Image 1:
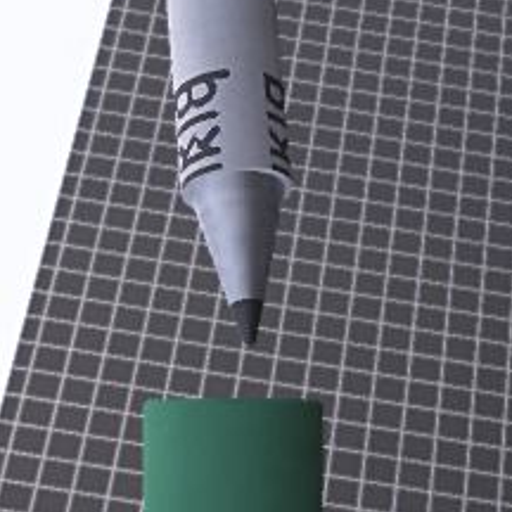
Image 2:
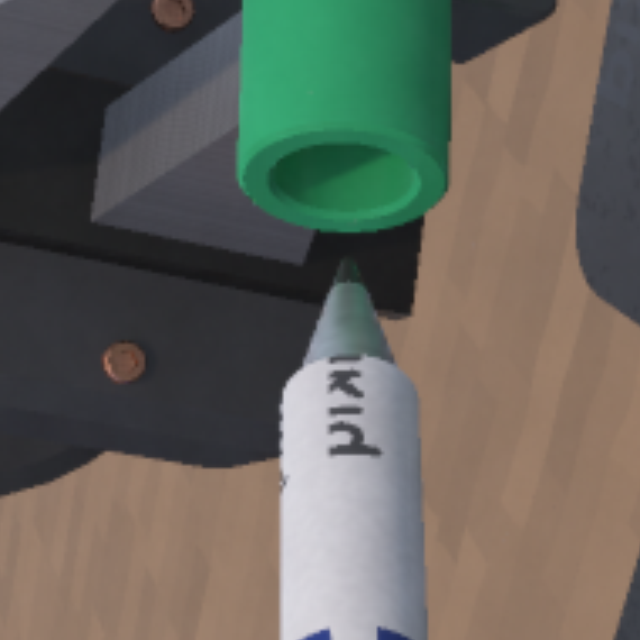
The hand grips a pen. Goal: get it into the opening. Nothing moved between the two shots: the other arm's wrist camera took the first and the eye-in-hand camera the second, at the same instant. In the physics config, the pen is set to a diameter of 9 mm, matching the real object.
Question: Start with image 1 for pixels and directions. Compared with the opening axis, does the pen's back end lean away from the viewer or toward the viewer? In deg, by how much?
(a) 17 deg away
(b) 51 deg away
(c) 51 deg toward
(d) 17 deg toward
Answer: a
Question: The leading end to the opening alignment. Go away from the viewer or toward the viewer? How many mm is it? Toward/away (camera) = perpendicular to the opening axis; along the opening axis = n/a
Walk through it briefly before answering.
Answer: Image 1: leading end at (250, 343), opening at (233, 399)
Image 2: leading end at (347, 262), opening at (343, 182)
Let g be the gap along the axis, d the offset away from image 1's camera, and s the offset to the right in image 1
s ≈ 1.4 mm
In image 1 it looks 4.4 mm out along the axis: 1.0 g - 0.02 d = 4.4
In image 2 it looks 5.4 mm out along the axis: 0.87 g - 0.47 d + 0.16 s = 5.4
Solving: g = 4.3 mm, d = -3.0 mm
=> 3.0 mm away
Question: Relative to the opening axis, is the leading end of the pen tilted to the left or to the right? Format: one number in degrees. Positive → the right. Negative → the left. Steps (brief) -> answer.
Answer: Leading end at (250, 343)
20 mm back along its center line: (230, 111)
If it were straight, that would be at (249, 87)
The difference has a component of 18.5 px to the left
At about 12.52 px/mm, that's 18.5 / 12.52 = 1.5 mm
Its back end leans asin(1.5 / 20) = 4° that way, so its leading end points to the right
=> 4
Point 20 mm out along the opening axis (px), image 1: (231, 149)
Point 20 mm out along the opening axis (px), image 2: (338, 451)
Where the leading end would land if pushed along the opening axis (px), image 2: (348, 205)
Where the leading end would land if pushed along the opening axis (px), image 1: (250, 399)
